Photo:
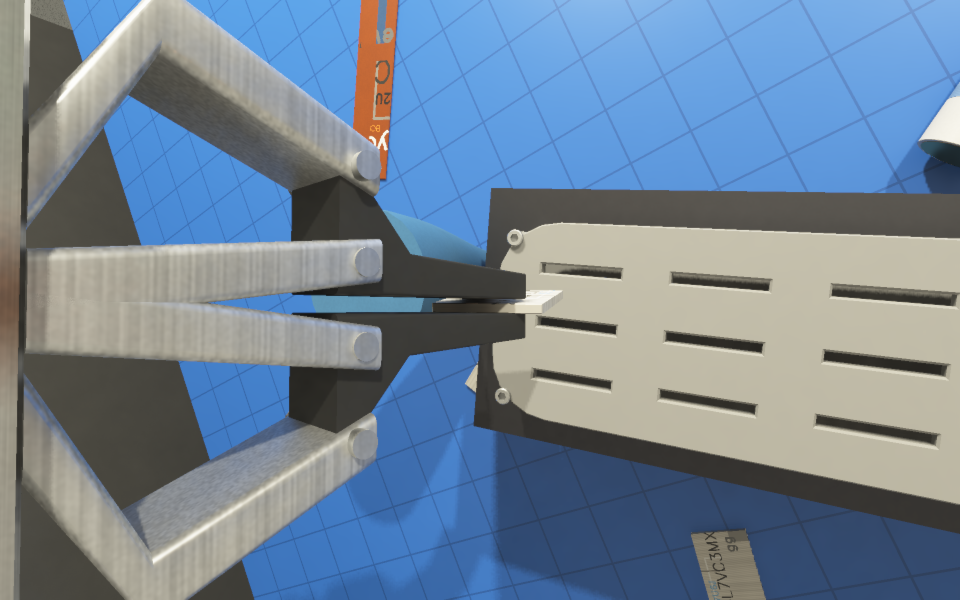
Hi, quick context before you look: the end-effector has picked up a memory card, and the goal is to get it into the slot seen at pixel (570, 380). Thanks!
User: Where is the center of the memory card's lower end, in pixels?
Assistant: (517, 294)

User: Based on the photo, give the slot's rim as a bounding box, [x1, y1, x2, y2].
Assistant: [532, 369, 610, 391]

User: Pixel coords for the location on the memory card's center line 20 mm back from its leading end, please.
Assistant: (499, 302)

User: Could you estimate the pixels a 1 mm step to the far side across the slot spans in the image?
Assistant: 3.1

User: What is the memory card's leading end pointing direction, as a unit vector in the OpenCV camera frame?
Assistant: [0.28, -0.10, 0.96]

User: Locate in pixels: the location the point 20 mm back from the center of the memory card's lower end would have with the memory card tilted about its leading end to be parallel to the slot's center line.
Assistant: (485, 296)

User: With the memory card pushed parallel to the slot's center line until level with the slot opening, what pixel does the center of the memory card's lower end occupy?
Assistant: (550, 291)

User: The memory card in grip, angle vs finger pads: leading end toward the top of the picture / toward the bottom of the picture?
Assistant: up

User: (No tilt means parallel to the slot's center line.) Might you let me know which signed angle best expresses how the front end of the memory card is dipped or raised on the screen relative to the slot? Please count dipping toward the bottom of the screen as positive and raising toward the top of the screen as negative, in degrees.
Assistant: -7°

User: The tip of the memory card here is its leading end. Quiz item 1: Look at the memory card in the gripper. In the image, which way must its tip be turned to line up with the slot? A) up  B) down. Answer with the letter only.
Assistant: B

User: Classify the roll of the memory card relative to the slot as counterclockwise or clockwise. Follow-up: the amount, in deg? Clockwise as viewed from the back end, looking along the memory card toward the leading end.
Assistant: 5° counterclockwise

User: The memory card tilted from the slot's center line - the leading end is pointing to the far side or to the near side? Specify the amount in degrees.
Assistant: 8° to the far side

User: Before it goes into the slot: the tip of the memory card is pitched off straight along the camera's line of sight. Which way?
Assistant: Away from the lens
